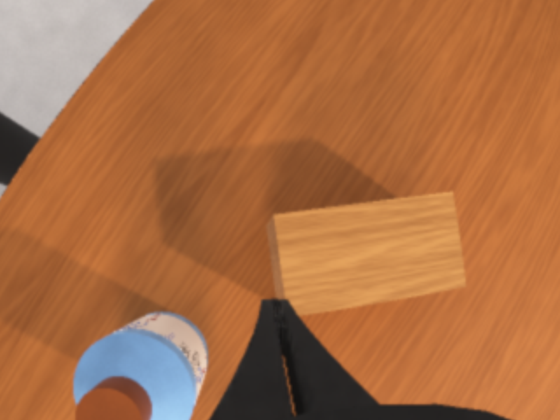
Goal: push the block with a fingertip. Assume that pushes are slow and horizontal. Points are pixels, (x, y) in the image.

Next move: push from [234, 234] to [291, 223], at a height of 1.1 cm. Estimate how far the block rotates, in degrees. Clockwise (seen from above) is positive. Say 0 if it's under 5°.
7
